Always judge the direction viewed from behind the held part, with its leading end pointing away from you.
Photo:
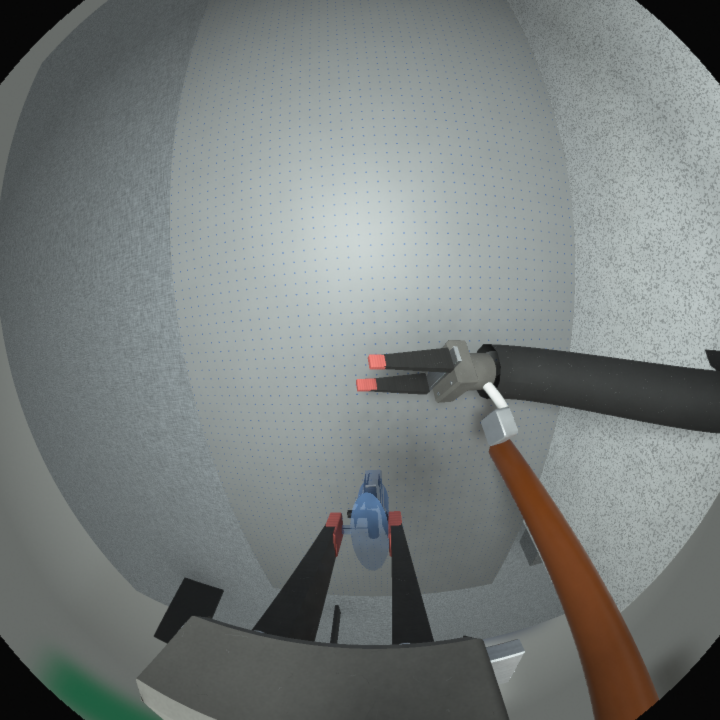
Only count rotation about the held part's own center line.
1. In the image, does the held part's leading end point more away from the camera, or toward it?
away
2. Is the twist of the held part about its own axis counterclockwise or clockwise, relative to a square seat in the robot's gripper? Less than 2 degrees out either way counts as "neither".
neither
